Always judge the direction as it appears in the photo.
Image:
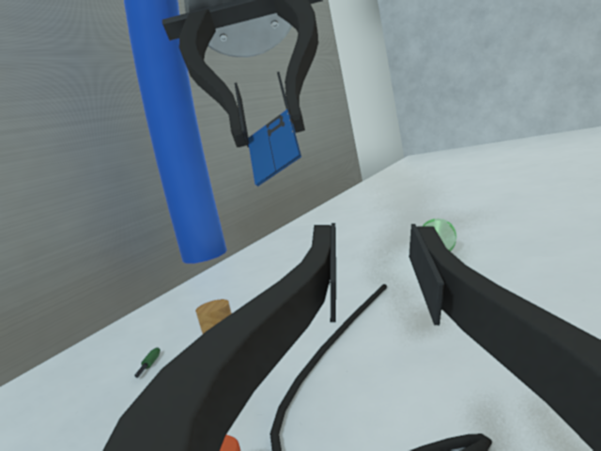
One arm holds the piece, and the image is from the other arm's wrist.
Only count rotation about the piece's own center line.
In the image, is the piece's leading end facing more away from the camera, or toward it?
toward
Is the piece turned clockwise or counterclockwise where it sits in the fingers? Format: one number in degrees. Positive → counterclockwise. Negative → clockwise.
26
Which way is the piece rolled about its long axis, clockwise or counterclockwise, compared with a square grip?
counterclockwise
